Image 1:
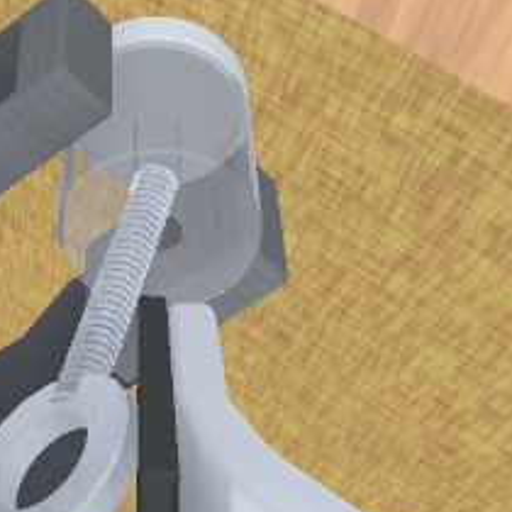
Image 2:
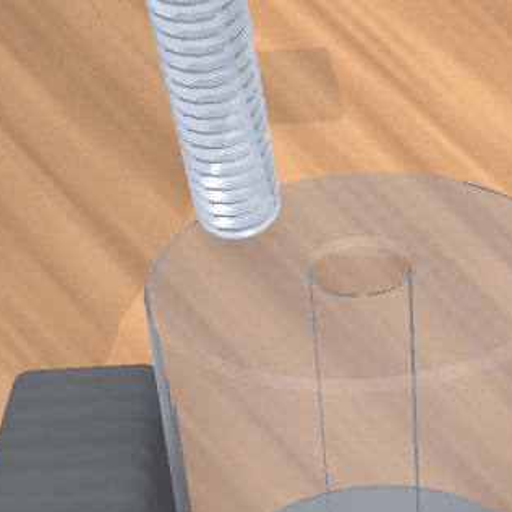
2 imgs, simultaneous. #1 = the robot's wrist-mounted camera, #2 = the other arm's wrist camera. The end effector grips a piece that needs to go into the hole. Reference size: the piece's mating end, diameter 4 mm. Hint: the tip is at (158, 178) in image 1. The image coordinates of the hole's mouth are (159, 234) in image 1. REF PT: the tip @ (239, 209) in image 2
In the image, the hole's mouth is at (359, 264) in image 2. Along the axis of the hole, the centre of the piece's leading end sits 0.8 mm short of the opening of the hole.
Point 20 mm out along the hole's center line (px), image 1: (163, 389)
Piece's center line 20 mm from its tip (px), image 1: (92, 357)
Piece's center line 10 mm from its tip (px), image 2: (204, 38)
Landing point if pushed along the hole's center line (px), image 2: (240, 224)
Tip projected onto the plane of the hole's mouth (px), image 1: (157, 173)
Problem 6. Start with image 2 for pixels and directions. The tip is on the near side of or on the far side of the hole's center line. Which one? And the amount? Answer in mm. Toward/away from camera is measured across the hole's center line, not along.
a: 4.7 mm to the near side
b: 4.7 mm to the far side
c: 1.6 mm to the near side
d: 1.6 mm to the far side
b
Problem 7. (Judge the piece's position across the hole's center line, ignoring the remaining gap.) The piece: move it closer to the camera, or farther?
Closer
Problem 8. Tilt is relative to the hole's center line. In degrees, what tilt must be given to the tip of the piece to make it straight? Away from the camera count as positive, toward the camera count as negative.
-20°
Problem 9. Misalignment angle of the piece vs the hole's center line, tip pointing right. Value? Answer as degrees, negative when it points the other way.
+3
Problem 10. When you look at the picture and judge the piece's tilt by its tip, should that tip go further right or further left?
The tip should go further left.
